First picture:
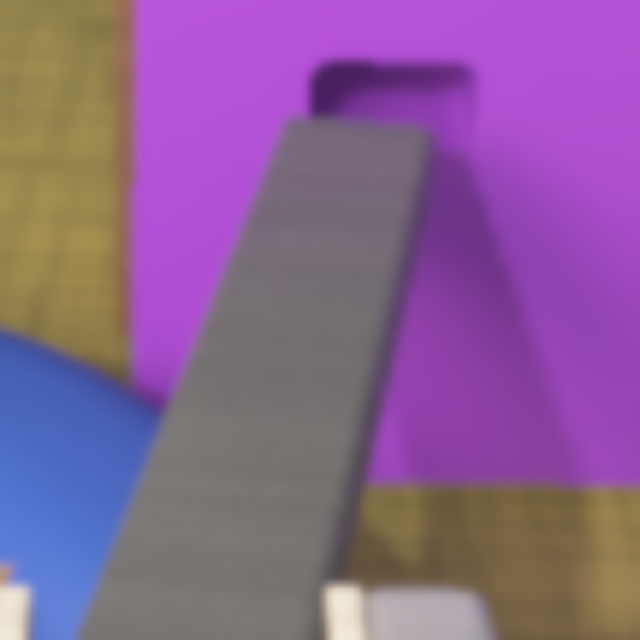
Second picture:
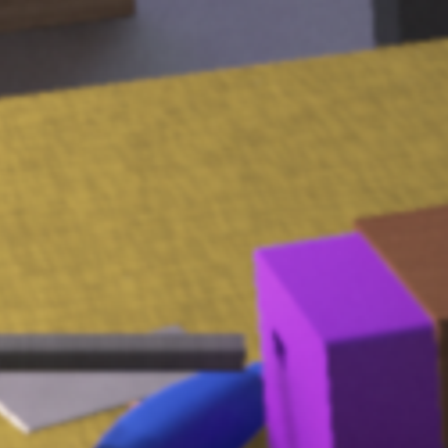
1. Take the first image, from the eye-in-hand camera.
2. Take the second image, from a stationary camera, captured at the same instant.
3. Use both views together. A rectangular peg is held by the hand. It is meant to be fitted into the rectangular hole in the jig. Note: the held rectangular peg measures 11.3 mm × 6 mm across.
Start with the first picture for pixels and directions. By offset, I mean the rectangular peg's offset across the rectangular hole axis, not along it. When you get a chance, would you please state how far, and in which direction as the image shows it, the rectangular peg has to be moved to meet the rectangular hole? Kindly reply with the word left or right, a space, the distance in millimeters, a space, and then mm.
right 3.2 mm
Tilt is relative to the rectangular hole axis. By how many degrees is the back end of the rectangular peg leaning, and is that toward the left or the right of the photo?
10°, toward the left.
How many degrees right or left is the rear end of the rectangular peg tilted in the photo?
10° left.
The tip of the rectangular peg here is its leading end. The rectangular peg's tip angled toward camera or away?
away
